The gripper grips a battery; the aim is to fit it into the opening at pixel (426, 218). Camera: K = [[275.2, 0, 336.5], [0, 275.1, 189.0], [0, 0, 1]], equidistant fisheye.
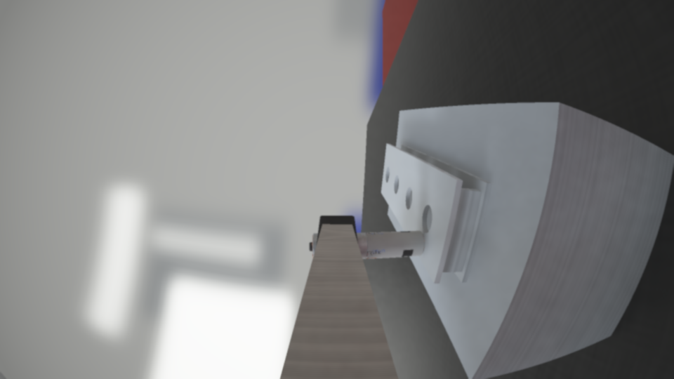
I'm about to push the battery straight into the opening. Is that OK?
No. Swing the battery's rear end 5° toward the top of the picture, pivoting on its tip. Shift the battery 10 mm toward the top of the picture and 5 mm to the near side. Then slide it straight in.

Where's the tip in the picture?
(420, 243)

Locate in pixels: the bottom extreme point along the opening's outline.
(426, 233)

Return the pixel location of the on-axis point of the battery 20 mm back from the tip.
(373, 245)

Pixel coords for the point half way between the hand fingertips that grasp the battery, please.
(336, 240)

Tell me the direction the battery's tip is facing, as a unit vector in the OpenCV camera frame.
[1.00, -0.01, 0.05]

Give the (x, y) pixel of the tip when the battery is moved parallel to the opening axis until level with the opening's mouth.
(421, 243)
